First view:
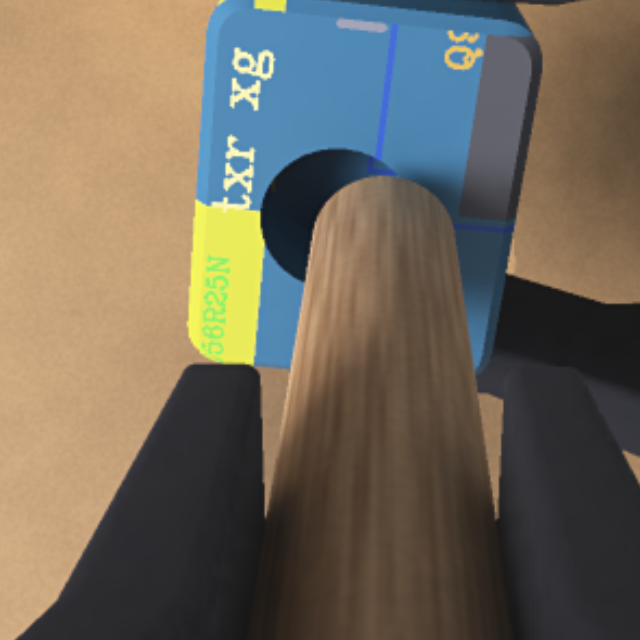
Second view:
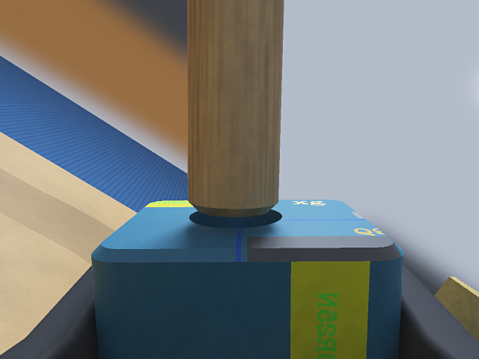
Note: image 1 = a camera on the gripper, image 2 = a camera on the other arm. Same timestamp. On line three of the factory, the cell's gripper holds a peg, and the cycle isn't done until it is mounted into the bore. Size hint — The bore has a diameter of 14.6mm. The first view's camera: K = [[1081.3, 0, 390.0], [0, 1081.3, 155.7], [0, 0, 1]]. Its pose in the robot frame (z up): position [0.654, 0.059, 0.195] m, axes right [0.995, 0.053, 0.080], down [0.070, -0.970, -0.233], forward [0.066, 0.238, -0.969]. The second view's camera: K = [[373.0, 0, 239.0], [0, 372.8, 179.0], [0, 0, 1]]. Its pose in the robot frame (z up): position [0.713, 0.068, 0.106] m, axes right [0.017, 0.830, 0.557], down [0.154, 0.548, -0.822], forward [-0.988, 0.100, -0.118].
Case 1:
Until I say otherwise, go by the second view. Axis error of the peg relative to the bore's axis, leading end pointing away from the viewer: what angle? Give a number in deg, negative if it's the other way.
-1
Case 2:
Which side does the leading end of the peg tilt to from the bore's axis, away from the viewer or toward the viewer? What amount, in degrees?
Toward, 1°
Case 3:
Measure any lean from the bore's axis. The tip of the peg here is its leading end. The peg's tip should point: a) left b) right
b
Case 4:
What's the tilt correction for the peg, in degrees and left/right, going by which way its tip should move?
2° right
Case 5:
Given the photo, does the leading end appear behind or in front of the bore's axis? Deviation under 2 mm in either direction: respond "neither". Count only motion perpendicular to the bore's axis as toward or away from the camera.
In front
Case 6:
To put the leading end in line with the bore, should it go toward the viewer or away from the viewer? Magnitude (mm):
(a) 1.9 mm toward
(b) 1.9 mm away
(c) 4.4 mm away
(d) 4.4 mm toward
c
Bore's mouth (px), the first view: (337, 220)
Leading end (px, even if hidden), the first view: (383, 236)
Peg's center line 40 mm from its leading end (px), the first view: (381, 511)
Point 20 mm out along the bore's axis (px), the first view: (332, 327)
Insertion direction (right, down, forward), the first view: [-0.03, -0.36, 0.93]
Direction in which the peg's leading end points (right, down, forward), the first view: [0.00, -0.33, 0.94]
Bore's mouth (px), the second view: (235, 215)
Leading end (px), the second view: (233, 209)
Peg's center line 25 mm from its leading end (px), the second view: (235, 30)
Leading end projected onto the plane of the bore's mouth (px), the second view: (233, 222)
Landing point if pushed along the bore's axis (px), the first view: (383, 227)
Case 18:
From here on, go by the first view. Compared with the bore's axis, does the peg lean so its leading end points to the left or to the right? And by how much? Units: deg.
Right, 1°
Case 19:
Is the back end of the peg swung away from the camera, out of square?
No
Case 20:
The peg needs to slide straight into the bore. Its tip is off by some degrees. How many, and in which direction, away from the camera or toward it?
2 degrees, away from the camera.
